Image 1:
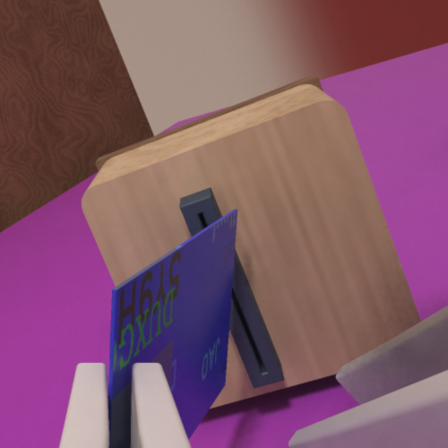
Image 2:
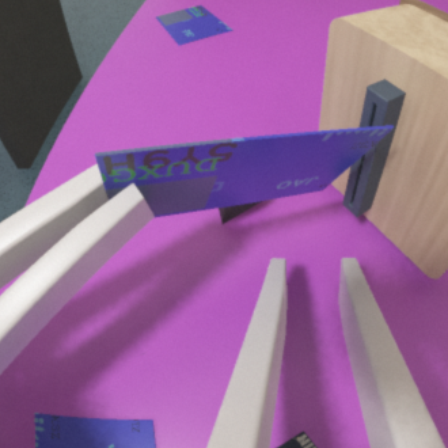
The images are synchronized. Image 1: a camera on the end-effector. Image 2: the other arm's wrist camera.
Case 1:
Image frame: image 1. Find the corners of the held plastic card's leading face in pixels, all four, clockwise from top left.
[234, 213], [237, 213], [225, 380], [222, 379]
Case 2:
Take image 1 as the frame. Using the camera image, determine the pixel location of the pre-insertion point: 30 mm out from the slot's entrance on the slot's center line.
[237, 342]
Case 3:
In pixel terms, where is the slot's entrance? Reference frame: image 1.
[232, 295]
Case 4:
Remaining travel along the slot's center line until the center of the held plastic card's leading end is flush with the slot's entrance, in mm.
4.0 mm
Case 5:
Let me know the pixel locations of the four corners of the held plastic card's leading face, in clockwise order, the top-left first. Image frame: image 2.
[323, 187], [391, 127], [392, 129], [324, 189]
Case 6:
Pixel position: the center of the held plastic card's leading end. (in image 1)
[230, 298]
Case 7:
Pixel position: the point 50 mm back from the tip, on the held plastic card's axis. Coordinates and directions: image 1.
[173, 360]
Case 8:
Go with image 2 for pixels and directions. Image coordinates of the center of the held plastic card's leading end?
[353, 163]
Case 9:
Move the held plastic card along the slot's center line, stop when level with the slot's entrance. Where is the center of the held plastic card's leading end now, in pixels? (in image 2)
[360, 158]
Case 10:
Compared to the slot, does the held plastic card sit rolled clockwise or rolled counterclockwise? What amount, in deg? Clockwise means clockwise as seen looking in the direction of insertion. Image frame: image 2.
Clockwise, 24 deg
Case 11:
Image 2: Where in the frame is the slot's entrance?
[361, 161]
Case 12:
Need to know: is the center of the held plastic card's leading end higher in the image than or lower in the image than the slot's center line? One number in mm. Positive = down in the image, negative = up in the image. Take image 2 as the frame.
-1.1
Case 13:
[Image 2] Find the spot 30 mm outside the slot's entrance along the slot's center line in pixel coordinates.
[298, 197]
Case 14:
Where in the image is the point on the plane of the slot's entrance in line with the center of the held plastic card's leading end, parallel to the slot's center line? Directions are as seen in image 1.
[229, 293]
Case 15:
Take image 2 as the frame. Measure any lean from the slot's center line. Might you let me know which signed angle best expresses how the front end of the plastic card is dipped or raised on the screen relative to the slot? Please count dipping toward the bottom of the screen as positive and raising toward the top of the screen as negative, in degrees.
+17°
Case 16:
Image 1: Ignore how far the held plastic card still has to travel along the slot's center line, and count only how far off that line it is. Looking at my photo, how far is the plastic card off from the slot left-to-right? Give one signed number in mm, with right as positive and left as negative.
-0.9 mm
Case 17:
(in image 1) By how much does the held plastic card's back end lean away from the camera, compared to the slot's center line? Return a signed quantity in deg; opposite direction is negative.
-8
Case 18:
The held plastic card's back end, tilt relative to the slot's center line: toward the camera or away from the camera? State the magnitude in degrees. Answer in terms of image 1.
Toward, 8 deg
